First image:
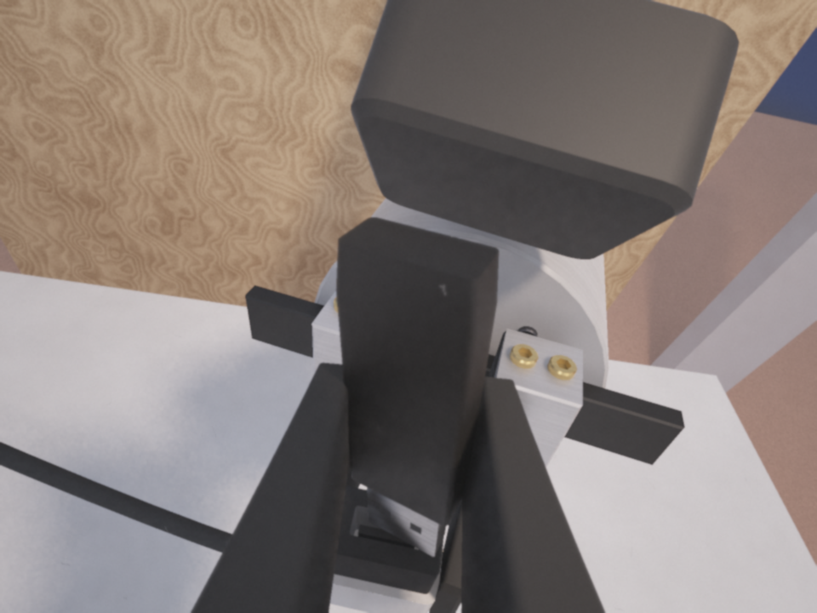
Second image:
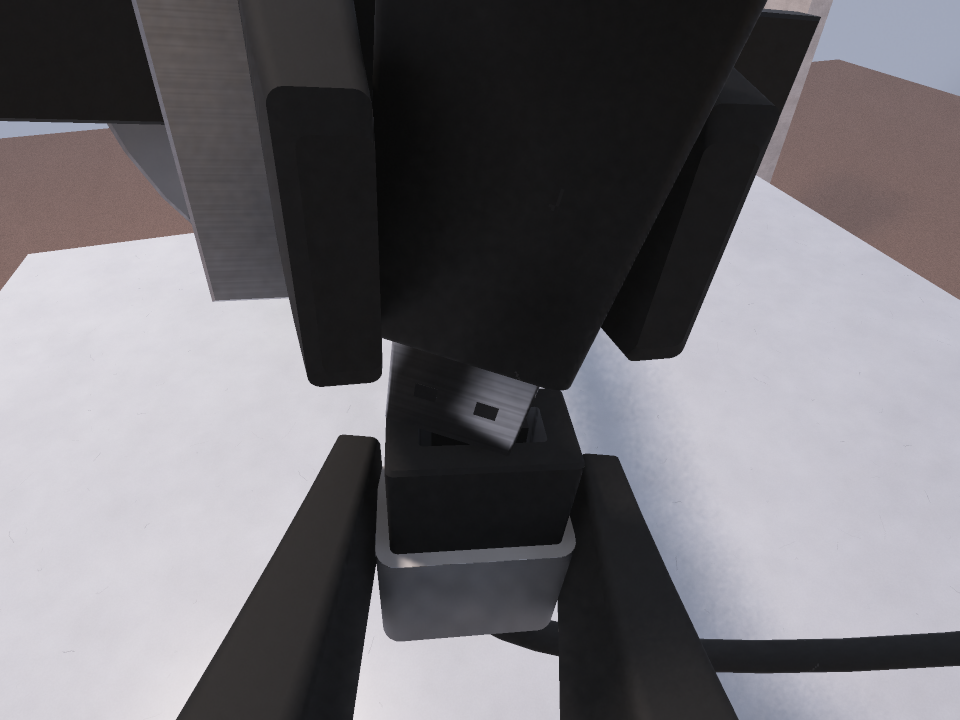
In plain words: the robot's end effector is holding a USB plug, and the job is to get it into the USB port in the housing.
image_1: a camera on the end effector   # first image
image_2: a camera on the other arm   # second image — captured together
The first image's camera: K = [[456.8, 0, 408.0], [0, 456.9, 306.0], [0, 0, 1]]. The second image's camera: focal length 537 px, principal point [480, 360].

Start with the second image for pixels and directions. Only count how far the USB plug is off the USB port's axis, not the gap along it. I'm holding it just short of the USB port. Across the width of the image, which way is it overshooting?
To the left.
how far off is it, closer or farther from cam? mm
closer, 0.6 mm
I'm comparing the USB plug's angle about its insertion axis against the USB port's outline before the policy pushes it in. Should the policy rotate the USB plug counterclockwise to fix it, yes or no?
Yes.
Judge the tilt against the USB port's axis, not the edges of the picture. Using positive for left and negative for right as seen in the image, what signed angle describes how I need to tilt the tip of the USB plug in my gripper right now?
-7°
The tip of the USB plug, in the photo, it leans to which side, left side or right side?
left
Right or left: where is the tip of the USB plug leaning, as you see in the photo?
left
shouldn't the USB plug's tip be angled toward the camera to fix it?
yes
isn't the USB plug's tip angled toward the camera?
no
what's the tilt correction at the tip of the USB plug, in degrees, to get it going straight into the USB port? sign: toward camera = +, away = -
+9°
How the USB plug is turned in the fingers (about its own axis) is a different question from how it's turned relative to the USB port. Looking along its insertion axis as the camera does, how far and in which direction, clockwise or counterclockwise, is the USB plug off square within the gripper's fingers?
It's 25° clockwise off square in the fingers.
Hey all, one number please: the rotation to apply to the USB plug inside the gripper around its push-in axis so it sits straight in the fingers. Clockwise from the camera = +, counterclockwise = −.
-25°
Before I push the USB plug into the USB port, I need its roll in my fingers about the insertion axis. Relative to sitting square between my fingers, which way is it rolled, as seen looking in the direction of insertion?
Clockwise
